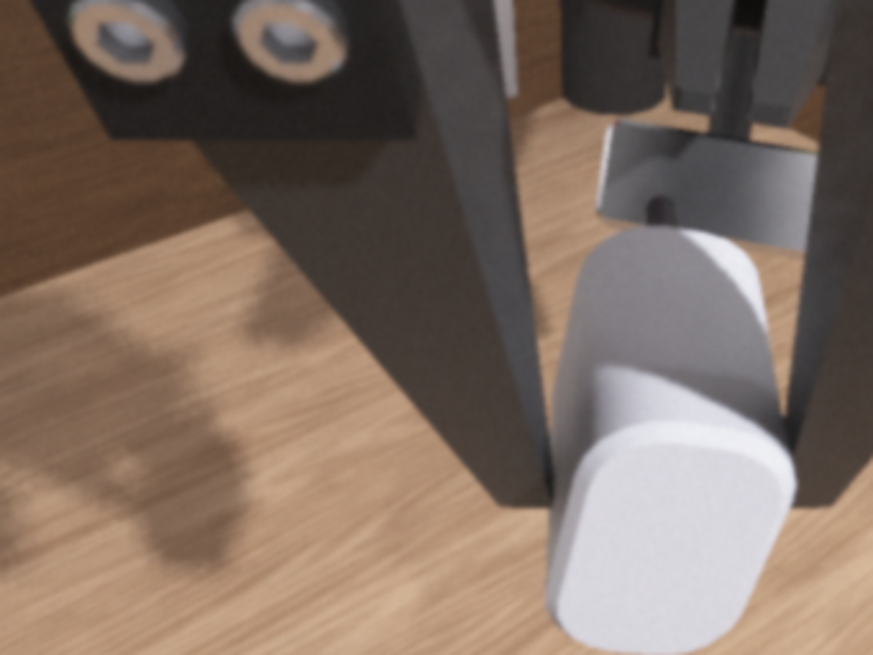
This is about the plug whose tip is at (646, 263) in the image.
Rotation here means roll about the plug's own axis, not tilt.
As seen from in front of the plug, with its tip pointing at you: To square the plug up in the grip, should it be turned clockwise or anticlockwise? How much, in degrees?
clockwise, 13 degrees

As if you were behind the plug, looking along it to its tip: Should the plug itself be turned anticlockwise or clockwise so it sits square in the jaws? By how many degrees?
anticlockwise, 13 degrees

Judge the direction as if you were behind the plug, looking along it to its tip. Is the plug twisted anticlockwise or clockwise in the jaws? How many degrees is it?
clockwise, 13 degrees
